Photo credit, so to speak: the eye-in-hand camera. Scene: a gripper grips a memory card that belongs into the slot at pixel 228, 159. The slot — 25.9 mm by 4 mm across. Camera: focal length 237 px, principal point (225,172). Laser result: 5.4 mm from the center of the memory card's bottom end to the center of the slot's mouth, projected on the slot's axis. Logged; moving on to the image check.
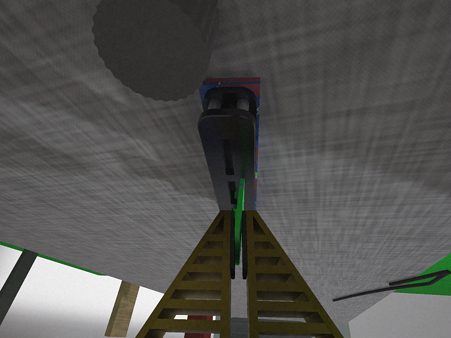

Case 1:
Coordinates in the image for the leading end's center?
(242,196)

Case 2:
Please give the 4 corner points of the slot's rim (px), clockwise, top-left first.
(220,139), (230,139), (234,175), (226,174)

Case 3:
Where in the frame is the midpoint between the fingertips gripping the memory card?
(238,219)

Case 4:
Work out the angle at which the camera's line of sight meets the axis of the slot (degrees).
53°

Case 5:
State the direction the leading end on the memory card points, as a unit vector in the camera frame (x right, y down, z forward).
[0.12, -0.58, 0.81]

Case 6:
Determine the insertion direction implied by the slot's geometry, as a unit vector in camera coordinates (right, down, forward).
[0.10, -0.83, 0.56]

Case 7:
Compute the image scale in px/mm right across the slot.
2.2

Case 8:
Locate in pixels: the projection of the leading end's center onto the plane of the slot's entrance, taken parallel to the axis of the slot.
(242,187)

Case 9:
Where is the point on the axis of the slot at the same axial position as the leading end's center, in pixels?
(226,168)

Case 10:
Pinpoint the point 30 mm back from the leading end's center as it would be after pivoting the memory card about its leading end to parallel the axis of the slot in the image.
(237,255)

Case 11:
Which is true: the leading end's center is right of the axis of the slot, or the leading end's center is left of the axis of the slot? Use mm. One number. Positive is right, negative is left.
8.4

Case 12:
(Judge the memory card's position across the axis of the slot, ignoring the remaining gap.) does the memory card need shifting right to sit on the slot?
no

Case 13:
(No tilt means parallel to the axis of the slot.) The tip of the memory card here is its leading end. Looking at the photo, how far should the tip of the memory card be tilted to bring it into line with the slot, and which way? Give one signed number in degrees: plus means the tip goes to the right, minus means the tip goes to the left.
-2°

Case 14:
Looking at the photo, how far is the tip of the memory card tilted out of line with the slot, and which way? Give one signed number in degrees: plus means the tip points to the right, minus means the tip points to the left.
2°

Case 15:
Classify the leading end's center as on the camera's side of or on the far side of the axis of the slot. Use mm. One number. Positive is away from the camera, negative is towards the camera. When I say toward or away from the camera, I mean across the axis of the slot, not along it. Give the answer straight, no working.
24.0

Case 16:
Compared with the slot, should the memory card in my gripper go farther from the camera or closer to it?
It should go closer to the camera.

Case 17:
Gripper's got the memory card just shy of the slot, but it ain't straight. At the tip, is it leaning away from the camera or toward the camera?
Away
